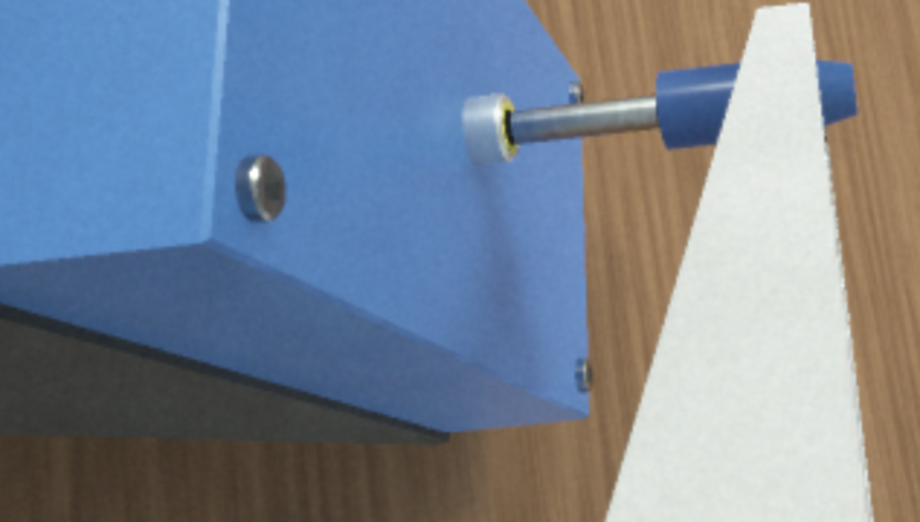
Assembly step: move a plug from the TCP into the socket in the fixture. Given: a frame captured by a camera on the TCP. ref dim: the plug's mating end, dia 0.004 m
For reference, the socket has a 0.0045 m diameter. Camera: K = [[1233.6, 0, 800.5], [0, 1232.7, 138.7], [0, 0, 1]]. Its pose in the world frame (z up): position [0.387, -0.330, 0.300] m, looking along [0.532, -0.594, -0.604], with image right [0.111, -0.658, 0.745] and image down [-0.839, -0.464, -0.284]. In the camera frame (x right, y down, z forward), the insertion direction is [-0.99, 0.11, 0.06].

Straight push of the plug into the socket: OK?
Yes. It's lined up and straight, so guide it straight in.

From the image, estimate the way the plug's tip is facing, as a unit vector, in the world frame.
[-0.17, 0.57, -0.80]

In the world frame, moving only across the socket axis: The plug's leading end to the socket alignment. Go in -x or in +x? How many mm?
+x, 0.1 mm

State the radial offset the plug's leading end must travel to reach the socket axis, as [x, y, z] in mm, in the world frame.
[0.1, 0.1, 0.0]

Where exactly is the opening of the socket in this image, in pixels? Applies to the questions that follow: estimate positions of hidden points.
[509, 127]

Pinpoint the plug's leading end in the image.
[511, 128]

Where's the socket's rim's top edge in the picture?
[507, 108]

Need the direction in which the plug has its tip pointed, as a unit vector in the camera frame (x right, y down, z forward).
[-0.99, 0.11, 0.06]

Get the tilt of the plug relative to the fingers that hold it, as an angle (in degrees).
90.1°

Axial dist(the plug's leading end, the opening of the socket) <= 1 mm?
yes

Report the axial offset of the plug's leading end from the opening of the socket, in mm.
0.2 mm

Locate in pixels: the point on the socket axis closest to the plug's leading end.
[511, 127]

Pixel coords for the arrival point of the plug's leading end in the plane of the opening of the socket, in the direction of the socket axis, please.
[509, 128]

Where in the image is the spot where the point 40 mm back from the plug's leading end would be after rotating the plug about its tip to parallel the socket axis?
[853, 89]
